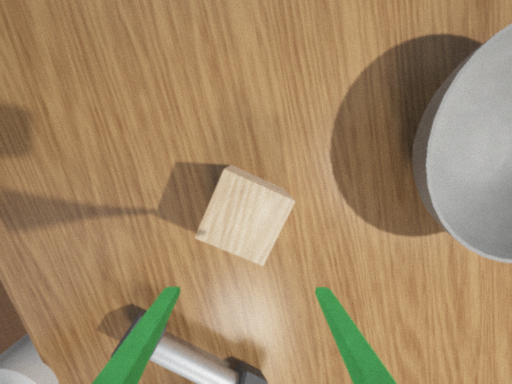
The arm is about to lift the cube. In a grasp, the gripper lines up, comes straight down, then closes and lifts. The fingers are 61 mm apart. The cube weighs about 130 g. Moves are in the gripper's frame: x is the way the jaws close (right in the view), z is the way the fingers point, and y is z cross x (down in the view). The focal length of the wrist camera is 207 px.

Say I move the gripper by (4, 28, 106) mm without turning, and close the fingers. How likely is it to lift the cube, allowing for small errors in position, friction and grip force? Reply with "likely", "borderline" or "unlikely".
unlikely
